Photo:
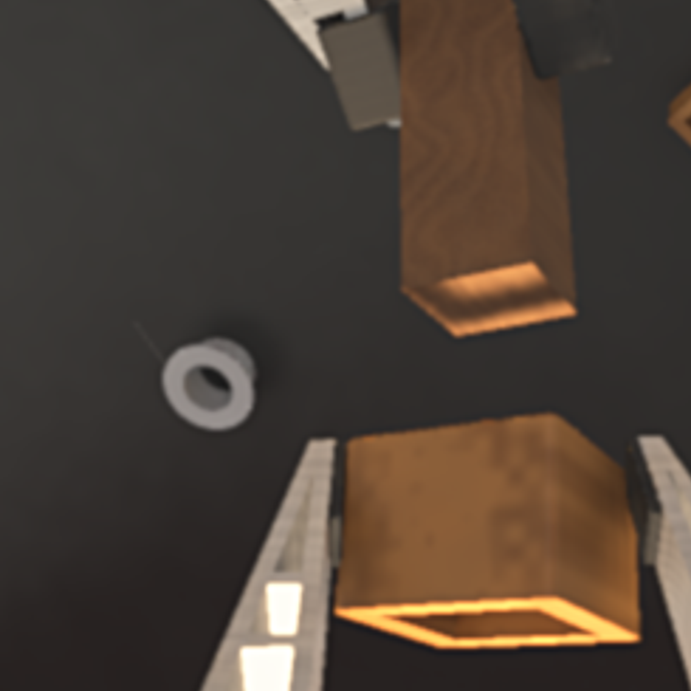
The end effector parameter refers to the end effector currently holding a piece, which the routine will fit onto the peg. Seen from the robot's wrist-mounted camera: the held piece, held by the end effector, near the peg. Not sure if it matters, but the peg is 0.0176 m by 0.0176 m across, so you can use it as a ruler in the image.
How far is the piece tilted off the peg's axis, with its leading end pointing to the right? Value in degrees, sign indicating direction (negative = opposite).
+3
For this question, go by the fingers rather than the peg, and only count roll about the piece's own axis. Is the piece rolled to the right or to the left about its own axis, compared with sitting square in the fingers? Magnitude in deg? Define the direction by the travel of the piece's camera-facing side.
29° left
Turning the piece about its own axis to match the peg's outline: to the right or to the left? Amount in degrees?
3° right
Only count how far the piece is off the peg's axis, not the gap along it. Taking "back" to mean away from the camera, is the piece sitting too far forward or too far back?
too far forward
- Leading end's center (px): x=495, y=459
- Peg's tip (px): x=491, y=301
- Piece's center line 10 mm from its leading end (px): x=494, y=541
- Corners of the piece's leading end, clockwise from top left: x=344, y=439, x=555, y=411, x=636, y=477, x=448, y=496
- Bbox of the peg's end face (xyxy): [401, 263, 576, 335]
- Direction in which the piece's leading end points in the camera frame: [0.04, -0.90, 0.44]
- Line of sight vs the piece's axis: 73°
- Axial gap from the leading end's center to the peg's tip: 21.7 mm
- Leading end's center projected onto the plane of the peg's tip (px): x=488, y=294
